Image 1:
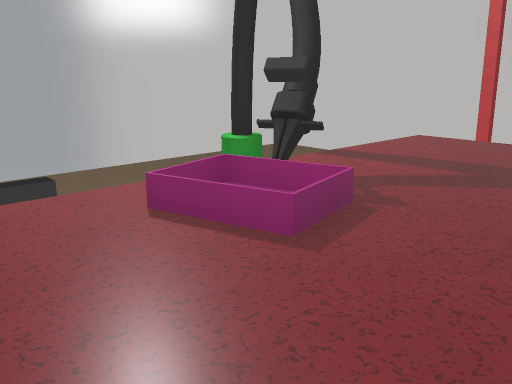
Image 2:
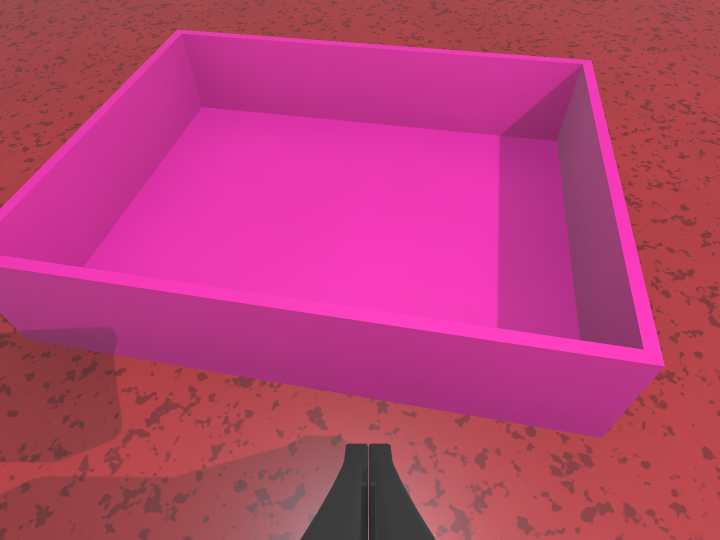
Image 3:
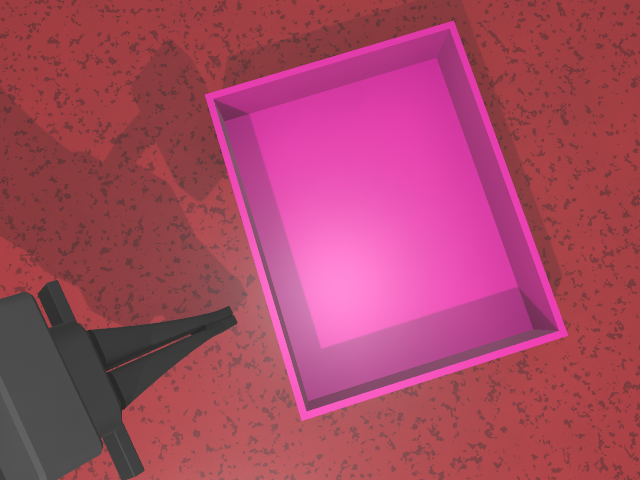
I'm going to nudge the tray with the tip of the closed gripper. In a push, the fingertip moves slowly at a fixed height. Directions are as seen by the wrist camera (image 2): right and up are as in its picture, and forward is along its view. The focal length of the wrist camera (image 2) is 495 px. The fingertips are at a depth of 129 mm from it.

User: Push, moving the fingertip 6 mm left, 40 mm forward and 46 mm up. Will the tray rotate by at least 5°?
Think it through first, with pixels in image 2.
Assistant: The push goes from [368, 476] to [347, 293].
In image 2, it goes mostly up.
The center of mass is at [339, 200].
The push's line passes through the center of mass.
Pushing up, through the center of mass, slides it with almost no turn.
Answer: No.

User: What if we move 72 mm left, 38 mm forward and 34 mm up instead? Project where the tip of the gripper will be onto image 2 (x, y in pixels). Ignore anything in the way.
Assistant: [152, 328]

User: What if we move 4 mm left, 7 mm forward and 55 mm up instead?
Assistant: [351, 266]

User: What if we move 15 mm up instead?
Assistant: [368, 420]
